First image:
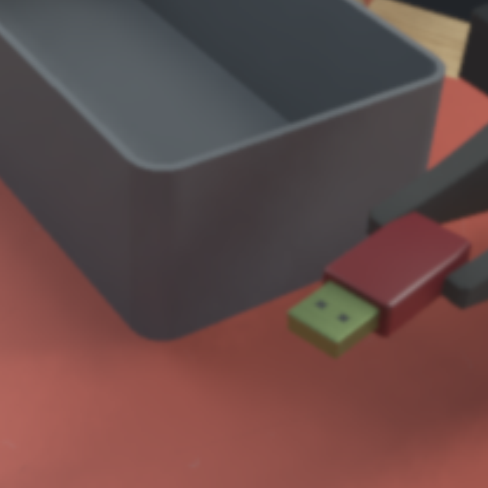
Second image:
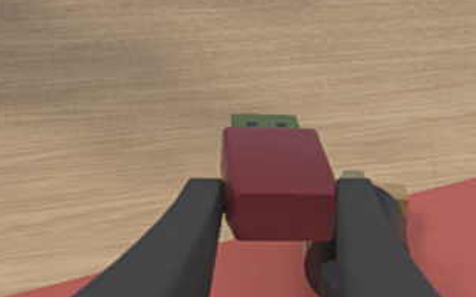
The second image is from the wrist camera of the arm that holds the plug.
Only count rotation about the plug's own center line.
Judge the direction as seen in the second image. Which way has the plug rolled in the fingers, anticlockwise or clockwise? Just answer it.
clockwise
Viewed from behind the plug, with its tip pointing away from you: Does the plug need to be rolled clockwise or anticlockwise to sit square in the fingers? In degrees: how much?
anticlockwise, 5 degrees
